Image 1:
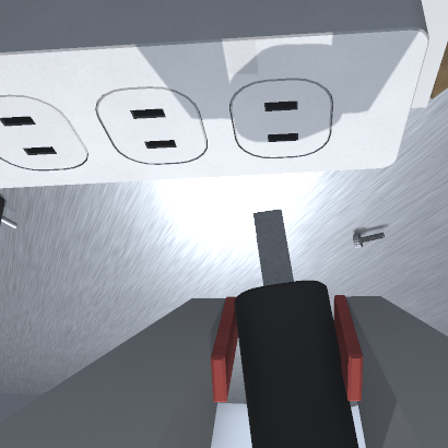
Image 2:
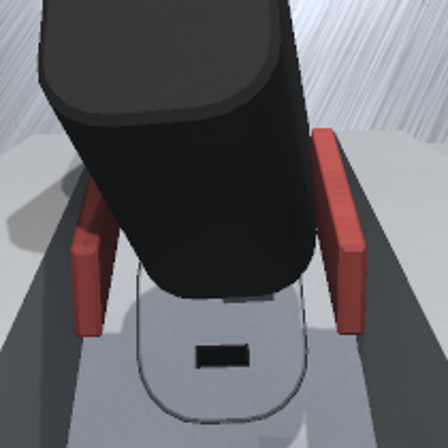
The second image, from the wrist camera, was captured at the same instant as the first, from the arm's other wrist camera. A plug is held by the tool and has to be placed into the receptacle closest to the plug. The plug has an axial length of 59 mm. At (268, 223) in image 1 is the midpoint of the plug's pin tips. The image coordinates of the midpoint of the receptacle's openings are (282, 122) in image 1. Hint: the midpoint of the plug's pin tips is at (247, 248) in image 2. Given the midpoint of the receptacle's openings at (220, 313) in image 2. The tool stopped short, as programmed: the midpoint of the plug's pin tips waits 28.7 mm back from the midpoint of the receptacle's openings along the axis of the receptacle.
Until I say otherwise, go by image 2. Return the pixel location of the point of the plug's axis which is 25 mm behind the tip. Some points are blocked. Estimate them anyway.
(219, 163)
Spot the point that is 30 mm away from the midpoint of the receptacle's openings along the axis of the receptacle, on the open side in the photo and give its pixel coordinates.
(213, 247)
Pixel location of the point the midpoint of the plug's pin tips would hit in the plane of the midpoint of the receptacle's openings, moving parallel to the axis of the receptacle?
(248, 311)
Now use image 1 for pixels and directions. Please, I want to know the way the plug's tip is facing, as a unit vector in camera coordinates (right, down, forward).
[-0.15, -0.91, 0.39]
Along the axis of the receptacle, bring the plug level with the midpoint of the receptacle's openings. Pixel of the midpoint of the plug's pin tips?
(265, 123)
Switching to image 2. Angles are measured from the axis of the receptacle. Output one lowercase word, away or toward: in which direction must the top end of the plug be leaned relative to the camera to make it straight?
toward
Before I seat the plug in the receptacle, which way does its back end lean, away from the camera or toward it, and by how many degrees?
Away from the camera, by 3 degrees.
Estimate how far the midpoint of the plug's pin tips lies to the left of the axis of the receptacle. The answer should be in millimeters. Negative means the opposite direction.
-4.3
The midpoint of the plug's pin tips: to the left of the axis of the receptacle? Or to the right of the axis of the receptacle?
Right
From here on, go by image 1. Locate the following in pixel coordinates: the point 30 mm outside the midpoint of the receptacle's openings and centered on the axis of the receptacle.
(286, 227)
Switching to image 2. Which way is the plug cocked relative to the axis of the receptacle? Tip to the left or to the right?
Right
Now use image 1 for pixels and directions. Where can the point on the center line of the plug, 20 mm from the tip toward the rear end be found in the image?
(281, 306)
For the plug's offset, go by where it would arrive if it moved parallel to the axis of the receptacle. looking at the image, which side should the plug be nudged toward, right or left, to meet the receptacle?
right
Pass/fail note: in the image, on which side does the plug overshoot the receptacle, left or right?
Left
